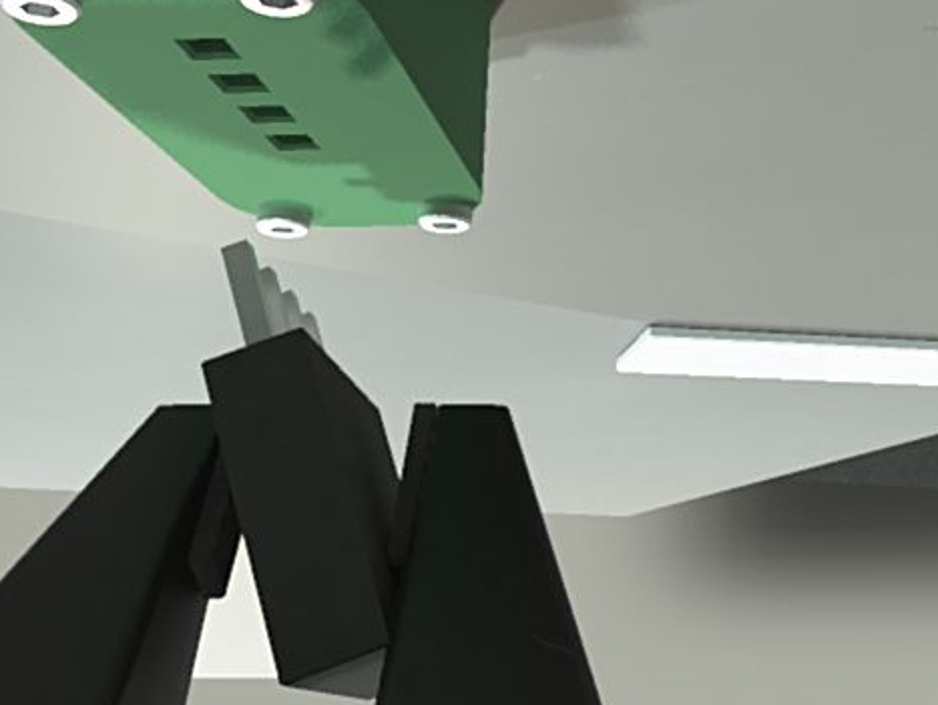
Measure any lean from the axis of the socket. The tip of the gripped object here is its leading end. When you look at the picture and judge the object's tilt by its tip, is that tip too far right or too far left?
The tip is too far left.
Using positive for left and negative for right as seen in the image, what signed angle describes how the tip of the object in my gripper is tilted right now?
19°
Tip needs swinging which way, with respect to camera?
Toward the camera.
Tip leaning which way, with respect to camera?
Away from the camera.
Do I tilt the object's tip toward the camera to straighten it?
Yes.
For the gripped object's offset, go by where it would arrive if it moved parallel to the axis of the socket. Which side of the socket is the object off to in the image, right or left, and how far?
Right, 3.5 mm
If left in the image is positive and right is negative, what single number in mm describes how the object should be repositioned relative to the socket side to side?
+3.5 mm
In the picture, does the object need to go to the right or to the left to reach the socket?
It needs to go to the left.
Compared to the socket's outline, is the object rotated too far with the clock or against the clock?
with
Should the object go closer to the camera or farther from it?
Closer
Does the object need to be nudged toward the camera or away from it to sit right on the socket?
Toward it
